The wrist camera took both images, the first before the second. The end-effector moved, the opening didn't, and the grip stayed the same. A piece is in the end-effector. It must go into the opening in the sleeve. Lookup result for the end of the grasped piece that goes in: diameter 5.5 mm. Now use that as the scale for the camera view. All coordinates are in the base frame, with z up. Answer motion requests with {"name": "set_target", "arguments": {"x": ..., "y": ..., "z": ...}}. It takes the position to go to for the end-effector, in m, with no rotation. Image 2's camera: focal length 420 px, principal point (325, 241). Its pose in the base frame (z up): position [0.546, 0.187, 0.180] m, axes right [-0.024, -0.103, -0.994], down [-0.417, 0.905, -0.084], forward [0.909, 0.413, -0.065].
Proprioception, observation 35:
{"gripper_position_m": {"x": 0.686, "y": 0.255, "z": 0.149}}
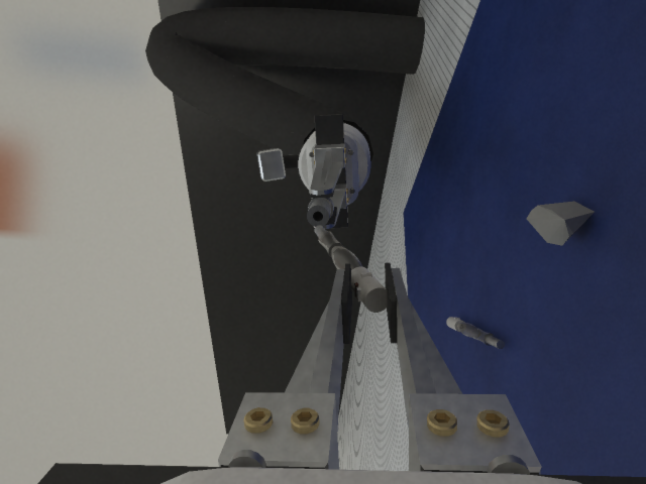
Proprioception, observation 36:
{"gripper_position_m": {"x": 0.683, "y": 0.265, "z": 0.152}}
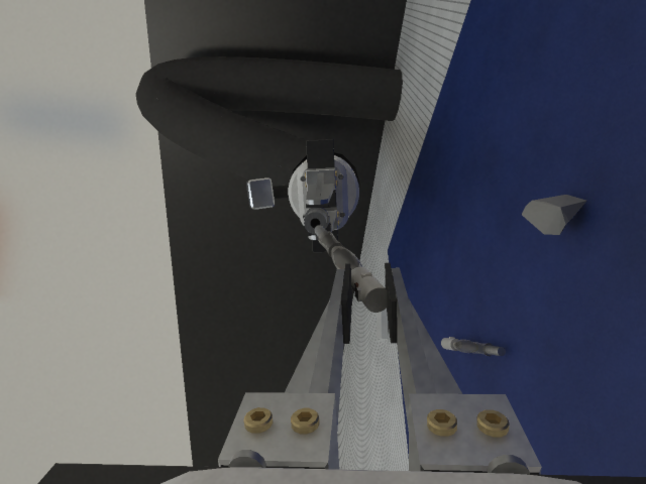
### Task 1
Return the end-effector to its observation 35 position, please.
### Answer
{"name": "set_target", "arguments": {"x": 0.686, "y": 0.255, "z": 0.149}}
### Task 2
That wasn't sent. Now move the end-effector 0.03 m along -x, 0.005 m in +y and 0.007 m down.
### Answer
{"name": "set_target", "arguments": {"x": 0.653, "y": 0.270, "z": 0.145}}
